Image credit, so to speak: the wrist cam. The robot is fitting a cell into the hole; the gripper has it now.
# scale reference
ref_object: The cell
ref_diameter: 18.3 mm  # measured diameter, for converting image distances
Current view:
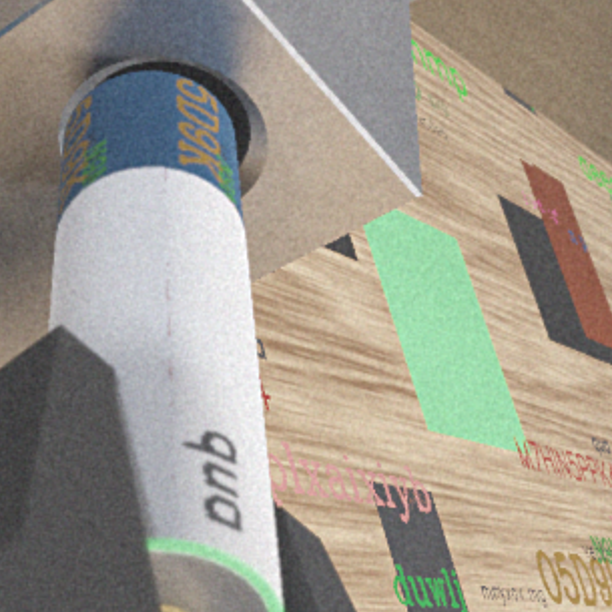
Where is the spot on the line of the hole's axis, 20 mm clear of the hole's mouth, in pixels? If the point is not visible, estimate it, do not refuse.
(146, 271)
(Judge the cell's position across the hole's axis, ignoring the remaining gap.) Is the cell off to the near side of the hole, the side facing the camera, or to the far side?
near
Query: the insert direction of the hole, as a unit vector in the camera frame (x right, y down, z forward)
[0.10, -0.73, 0.68]
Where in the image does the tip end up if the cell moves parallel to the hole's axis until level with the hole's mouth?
(151, 130)
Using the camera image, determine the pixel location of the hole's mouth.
(162, 143)
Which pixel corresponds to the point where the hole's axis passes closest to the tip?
(160, 159)
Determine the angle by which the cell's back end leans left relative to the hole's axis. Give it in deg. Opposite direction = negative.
-4
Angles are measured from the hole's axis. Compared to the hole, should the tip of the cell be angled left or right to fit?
Right.
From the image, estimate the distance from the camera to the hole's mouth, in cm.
15.7 cm
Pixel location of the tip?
(149, 145)
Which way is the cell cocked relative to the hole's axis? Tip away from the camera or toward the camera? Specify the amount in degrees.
away, 8°
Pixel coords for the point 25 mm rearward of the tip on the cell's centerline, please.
(150, 289)
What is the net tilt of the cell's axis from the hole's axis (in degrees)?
9°
